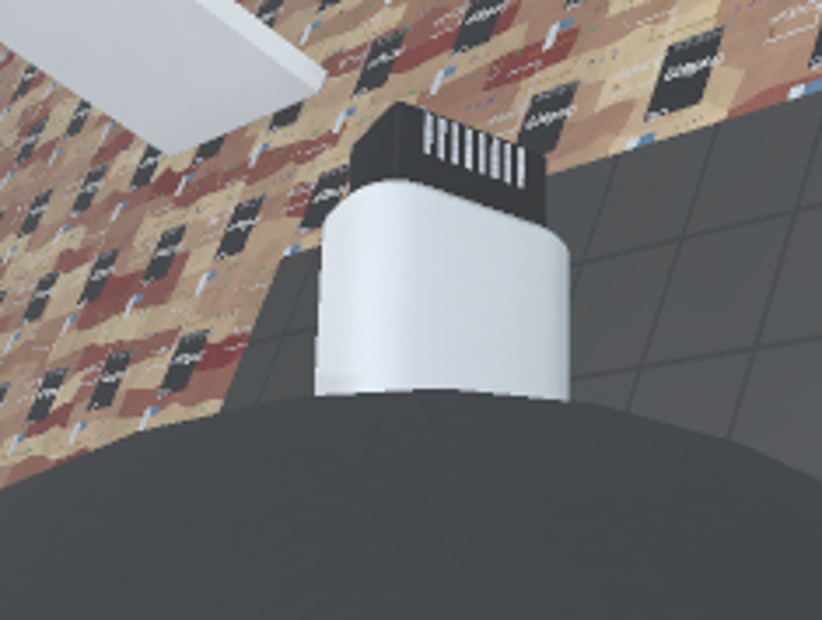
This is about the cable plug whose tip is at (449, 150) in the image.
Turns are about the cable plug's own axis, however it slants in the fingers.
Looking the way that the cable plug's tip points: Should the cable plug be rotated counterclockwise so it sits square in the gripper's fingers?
Yes
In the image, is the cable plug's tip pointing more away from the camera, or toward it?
Away
